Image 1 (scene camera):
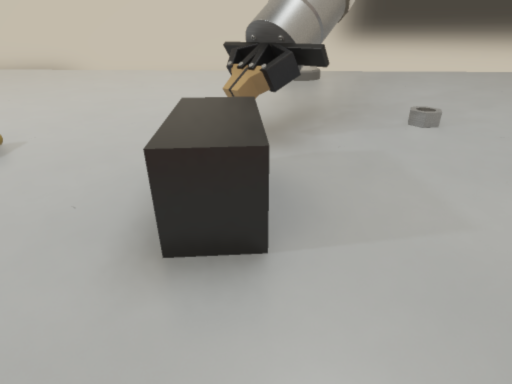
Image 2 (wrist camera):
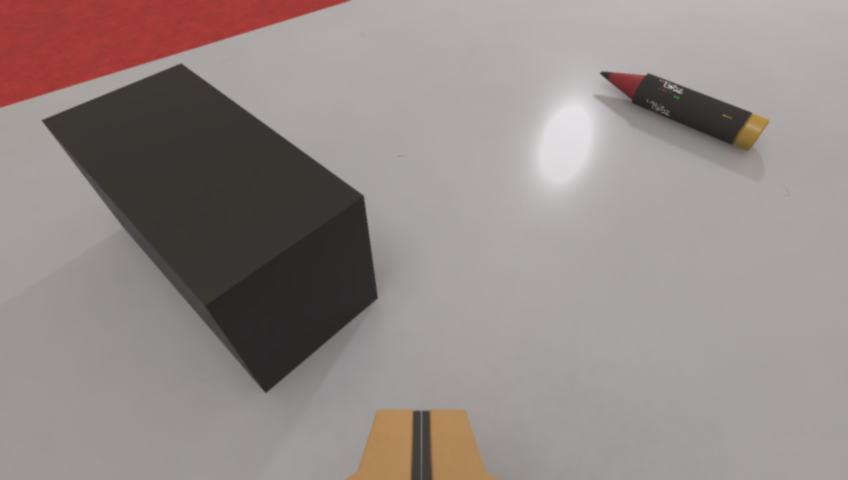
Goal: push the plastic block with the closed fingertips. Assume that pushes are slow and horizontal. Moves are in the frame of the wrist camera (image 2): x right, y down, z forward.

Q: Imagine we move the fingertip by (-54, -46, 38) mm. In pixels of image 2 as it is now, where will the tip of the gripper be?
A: (249, 244)

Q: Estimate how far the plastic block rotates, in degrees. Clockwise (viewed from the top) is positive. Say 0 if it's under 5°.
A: 0

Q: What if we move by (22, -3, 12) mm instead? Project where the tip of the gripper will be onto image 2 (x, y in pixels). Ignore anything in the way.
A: (507, 418)

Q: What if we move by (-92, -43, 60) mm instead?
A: (164, 253)

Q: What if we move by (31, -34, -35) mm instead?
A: (624, 330)

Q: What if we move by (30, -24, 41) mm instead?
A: (516, 314)
